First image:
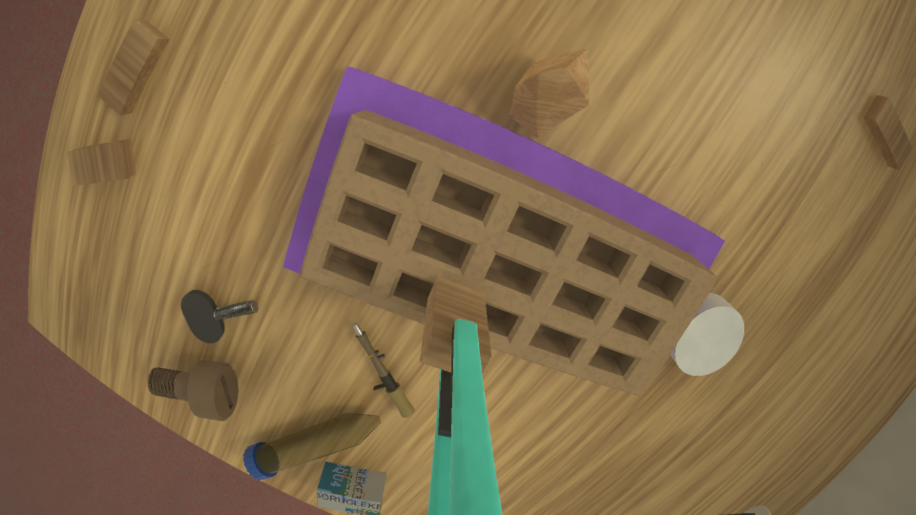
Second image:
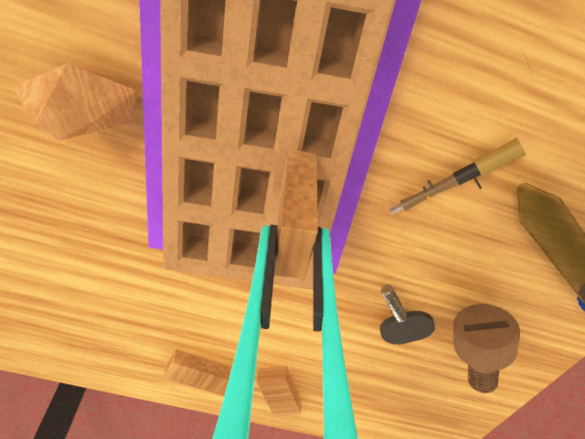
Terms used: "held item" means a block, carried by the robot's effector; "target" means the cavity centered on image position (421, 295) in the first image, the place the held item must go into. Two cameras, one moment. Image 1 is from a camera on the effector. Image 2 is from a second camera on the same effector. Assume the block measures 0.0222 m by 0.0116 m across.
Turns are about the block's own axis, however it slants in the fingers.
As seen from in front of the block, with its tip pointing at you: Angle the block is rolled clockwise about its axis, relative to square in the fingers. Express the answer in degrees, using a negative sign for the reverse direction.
-8
